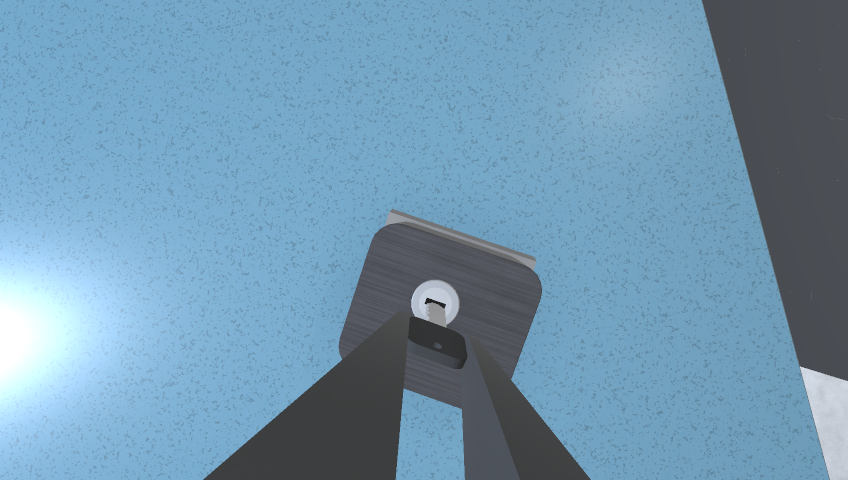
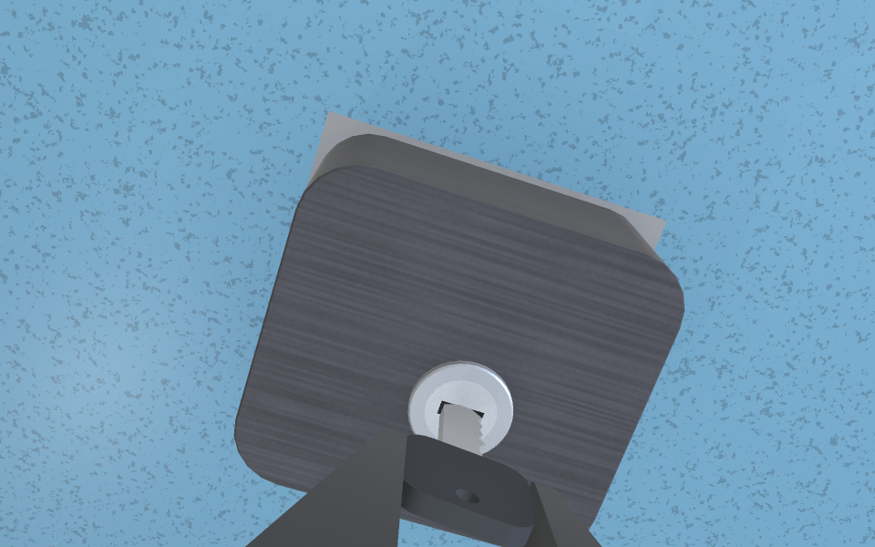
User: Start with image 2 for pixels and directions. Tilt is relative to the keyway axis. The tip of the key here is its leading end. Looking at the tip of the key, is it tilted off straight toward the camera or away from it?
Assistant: Away
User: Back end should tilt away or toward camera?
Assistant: away
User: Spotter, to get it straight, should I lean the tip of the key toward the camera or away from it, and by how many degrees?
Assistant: Toward the camera, 7°
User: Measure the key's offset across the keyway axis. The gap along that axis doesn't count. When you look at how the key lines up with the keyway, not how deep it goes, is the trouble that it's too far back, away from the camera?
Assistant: No
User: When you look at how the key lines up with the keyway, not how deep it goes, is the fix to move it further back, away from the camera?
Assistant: Yes
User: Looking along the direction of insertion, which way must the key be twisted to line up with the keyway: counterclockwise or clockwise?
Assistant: counterclockwise
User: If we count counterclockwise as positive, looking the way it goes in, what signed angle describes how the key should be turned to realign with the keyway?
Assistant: 3°
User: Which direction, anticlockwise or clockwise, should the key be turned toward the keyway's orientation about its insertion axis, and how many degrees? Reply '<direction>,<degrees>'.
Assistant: anticlockwise,3
